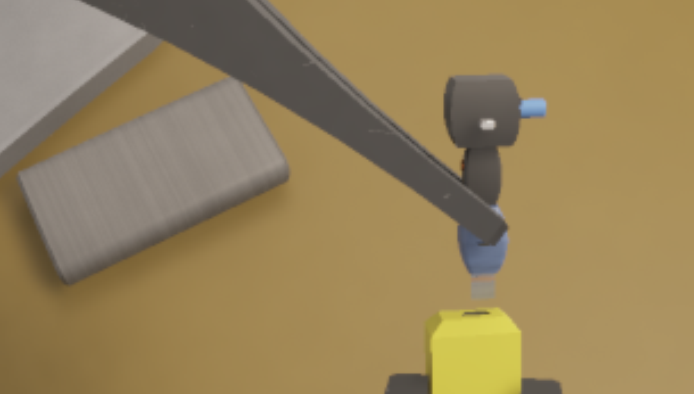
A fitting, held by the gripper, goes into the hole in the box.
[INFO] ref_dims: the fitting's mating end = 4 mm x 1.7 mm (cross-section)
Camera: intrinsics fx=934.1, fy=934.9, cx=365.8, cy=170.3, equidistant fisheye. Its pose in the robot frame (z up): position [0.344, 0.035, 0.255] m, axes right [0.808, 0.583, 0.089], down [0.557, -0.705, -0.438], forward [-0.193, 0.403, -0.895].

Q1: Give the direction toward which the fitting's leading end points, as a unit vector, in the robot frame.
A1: [0.53, -0.58, -0.62]
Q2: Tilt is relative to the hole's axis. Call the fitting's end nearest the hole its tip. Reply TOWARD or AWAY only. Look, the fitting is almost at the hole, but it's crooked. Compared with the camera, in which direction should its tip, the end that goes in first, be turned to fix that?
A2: TOWARD
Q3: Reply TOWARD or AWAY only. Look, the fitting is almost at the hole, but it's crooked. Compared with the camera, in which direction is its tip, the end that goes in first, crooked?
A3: AWAY
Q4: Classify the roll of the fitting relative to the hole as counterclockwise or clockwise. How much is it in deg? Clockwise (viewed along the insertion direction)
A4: Can't tell exactly from this view: somewhere between 11° clockwise and 34° counterclockwise. I'd look again from closer, or from another side.
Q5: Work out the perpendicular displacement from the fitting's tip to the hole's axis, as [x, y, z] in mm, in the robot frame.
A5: [-0.8, -0.8, 0.1]
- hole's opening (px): [476, 313]
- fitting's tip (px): [482, 297]
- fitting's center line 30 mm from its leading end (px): [481, 121]
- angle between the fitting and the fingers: 51°
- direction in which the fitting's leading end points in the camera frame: [0.04, 0.98, 0.22]
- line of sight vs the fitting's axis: 70°
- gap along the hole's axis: 2.6 mm
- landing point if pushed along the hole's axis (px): [482, 312]
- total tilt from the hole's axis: 7°
